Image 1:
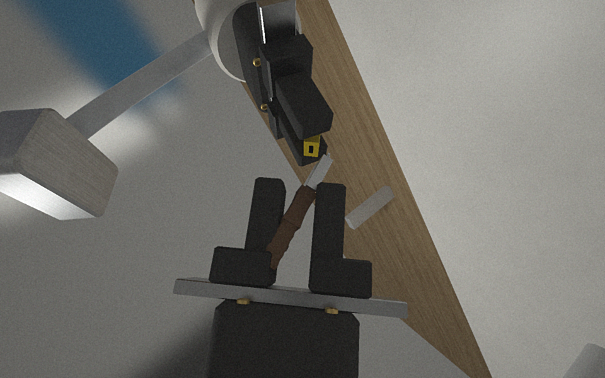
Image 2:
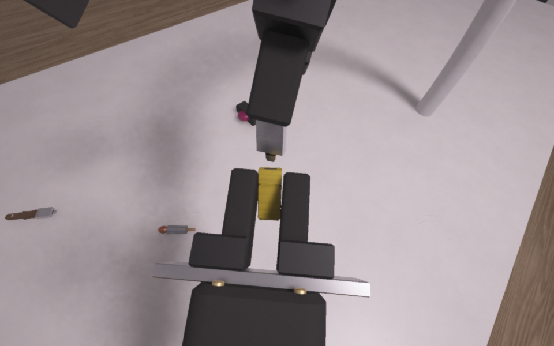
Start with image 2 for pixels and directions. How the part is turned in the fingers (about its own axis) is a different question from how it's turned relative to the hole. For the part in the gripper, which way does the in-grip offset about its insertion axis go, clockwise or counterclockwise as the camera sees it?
clockwise

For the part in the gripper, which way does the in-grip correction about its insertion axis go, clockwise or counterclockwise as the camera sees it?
counterclockwise

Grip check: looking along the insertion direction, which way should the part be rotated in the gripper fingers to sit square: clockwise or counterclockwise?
Counterclockwise

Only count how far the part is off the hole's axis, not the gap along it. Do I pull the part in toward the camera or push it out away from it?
Pull it in toward the camera, 9.3 mm.

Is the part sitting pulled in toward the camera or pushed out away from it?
Pushed out away from the camera, 9.3 mm.

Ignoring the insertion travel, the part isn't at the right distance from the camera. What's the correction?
Bring it closer to the camera.

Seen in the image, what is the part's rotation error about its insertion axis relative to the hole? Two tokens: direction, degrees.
clockwise 18

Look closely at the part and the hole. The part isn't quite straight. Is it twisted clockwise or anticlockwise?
clockwise

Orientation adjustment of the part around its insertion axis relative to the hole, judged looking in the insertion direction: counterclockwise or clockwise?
counterclockwise

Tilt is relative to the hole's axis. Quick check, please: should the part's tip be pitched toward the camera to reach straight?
Yes
